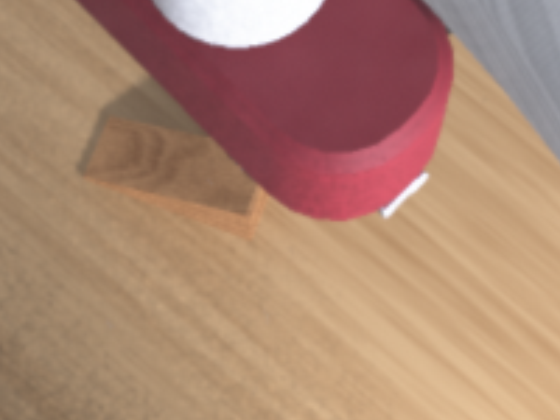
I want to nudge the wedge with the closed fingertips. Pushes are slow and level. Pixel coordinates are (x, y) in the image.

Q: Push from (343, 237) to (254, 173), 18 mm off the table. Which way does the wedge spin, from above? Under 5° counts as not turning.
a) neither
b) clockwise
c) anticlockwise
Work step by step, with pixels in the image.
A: In the image, it goes mostly left.
The center of mass is at (202, 179). Projected to the push's height, it's at (201, 173).
The push's line passes above the center of mass.
Pushing left, above the center of mass, turns it counterclockwise.
Answer: c
